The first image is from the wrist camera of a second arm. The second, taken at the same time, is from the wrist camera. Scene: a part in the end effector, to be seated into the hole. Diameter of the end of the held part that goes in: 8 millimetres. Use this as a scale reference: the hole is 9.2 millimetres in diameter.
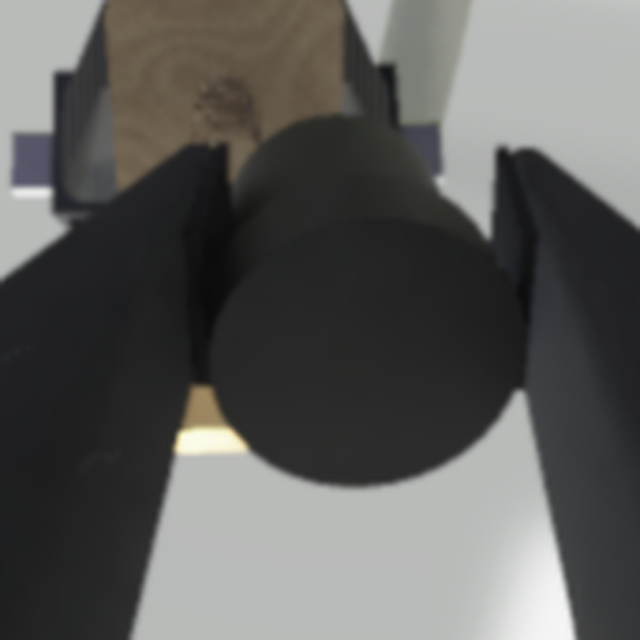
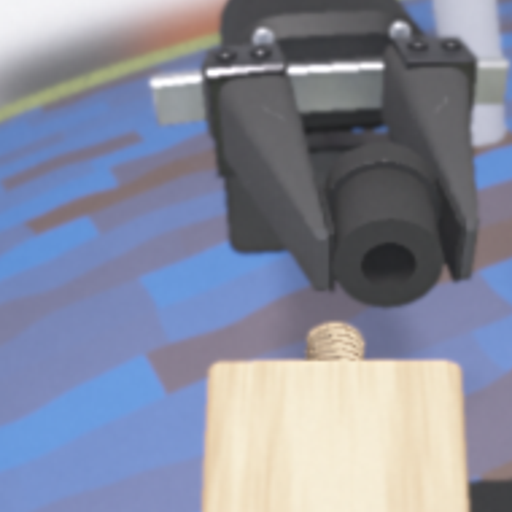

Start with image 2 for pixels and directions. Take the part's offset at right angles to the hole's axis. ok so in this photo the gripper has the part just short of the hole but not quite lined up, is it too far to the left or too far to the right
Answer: too far to the left

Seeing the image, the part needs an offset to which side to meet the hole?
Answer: The right

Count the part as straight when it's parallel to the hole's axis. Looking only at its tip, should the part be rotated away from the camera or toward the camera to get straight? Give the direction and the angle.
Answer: Away from the camera, 6.4°

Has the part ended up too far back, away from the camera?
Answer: No
